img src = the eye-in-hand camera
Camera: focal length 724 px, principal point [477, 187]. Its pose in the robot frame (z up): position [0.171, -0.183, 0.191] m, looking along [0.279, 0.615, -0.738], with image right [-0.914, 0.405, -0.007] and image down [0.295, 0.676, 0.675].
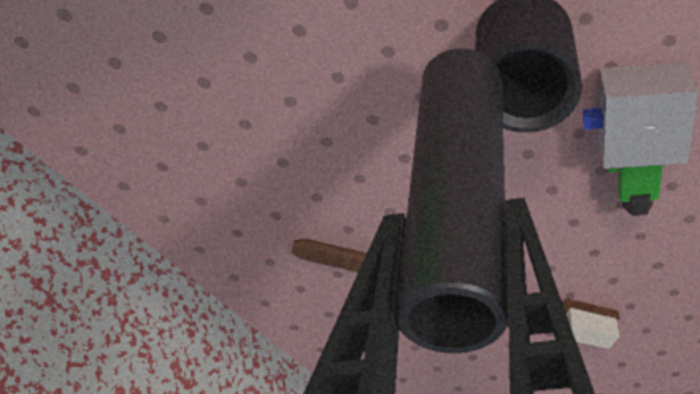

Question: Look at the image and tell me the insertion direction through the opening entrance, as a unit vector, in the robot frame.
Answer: [0.00, 0.00, -1.00]

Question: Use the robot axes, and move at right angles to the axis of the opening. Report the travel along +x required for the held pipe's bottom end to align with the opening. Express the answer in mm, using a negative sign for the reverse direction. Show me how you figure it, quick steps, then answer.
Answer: Move right ≈ 17.8 mm, along [-0.93, 0.38, 0.00]
Move farther from the camera ≈ 4.4 mm, along [0.38, 0.93, 0.00]
x: 17.8 × -0.93 + 4.4 × 0.38 = -14.9 mm
Final answer: -14.9

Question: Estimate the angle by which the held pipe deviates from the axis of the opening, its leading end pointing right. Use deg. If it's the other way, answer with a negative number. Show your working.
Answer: Leading end at [461, 82]
50 mm back along its center line: [456, 214]
If it were straight, that would be at [456, 214]
The difference has a component of 0.0 px left
At about 4.63 px/mm, that's 0.0 / 4.63 = 0.0 mm
Its back end leans asin(0.0 / 50) = 0° that way
Final answer: 0

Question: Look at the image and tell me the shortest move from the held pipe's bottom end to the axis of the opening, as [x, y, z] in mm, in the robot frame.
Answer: [-14.8, 10.8, 0.0]

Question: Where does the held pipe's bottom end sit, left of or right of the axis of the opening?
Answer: Left

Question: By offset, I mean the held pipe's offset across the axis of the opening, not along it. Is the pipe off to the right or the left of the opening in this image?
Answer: The left

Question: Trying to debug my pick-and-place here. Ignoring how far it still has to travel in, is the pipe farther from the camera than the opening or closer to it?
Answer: Closer

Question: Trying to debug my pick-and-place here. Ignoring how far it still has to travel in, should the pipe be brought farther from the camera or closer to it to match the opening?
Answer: Farther
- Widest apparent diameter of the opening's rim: 81 px
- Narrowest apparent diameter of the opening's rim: 66 px
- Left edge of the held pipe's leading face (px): [422, 83]
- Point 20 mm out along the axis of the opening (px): [531, 136]
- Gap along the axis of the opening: 2.2 mm
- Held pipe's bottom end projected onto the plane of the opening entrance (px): [462, 78]
